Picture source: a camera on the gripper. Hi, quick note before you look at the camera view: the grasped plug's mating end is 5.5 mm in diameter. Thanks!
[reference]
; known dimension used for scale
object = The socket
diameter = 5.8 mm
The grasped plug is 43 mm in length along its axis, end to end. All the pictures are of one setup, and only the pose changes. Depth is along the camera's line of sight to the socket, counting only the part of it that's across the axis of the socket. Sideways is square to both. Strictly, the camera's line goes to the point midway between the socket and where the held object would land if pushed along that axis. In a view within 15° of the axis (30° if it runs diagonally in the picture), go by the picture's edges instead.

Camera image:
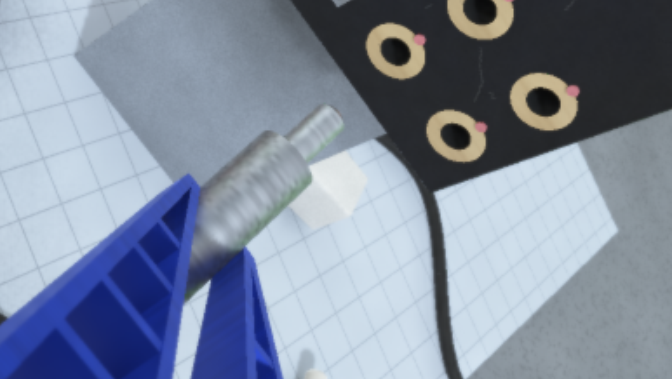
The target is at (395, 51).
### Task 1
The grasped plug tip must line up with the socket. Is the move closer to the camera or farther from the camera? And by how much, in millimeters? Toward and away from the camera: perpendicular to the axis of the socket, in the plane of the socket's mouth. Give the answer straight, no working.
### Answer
Farther, 0.2 mm

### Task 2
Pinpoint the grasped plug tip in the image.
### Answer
(334, 114)

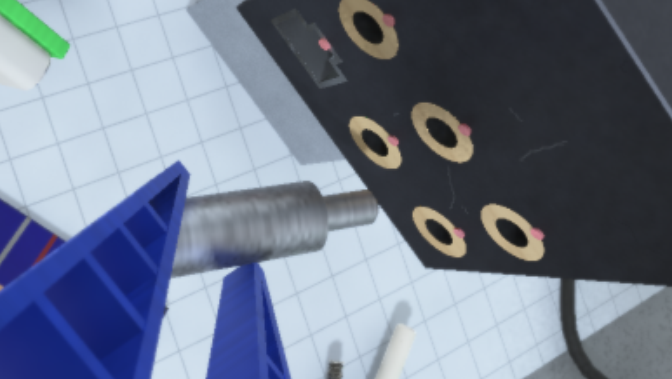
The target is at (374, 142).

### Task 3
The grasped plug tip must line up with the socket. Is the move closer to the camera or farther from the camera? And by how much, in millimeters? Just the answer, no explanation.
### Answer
Farther, 2.3 mm

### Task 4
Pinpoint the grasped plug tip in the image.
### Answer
(372, 206)

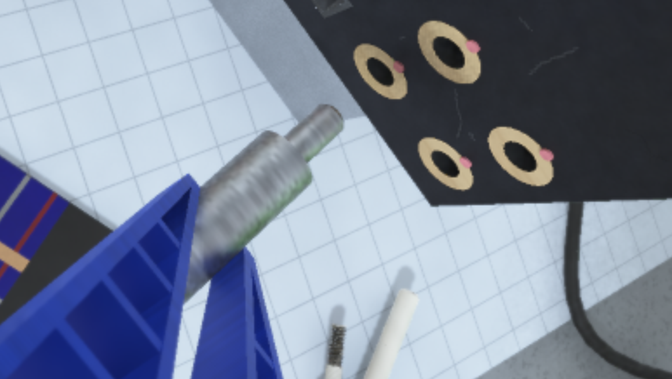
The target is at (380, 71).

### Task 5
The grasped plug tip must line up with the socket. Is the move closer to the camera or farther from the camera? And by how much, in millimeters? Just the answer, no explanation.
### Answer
Farther, 0.1 mm

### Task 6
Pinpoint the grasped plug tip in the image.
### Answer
(334, 114)

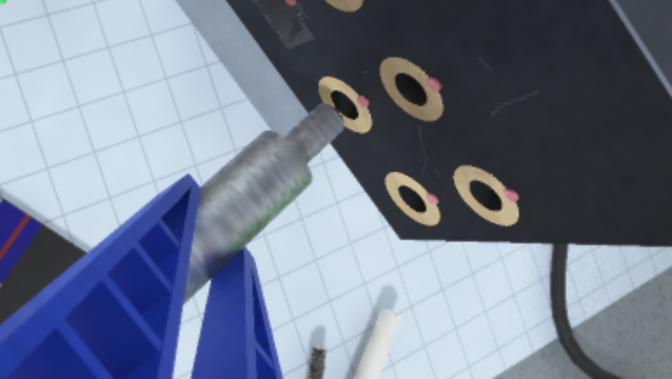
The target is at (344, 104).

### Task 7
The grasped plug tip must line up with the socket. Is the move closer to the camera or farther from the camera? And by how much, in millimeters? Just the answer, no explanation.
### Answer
0.0 mm

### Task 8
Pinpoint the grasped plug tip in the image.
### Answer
(334, 114)
